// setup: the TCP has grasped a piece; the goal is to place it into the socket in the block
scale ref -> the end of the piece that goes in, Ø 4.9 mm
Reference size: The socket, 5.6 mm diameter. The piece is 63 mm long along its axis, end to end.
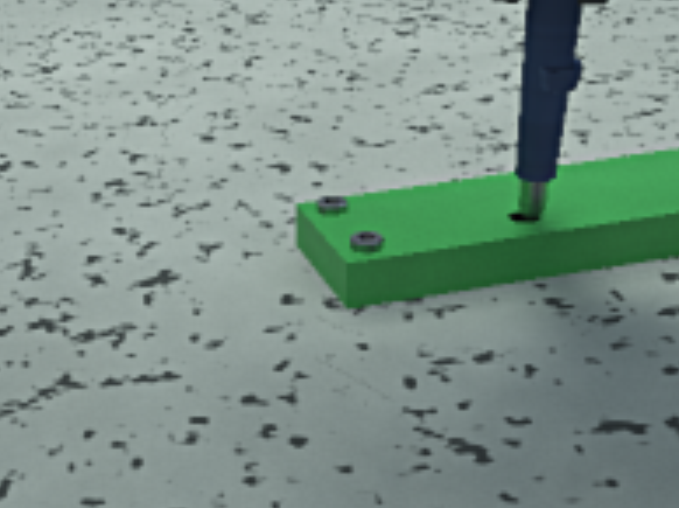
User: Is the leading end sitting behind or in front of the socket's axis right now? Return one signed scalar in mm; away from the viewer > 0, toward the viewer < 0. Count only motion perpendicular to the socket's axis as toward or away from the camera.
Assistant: -0.1
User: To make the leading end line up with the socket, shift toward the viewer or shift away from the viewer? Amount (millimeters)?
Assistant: 0.1 mm away
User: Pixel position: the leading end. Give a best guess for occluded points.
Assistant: (530, 215)
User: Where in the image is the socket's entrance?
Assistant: (524, 217)
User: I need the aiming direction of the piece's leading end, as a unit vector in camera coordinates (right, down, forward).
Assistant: [0.04, 0.87, 0.49]
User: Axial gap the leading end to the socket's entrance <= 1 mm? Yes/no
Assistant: Yes
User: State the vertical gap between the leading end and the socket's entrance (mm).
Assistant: 0.4
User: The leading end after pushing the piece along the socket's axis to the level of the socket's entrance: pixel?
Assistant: (530, 217)
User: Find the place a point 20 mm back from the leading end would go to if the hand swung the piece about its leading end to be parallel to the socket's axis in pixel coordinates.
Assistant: (539, 107)
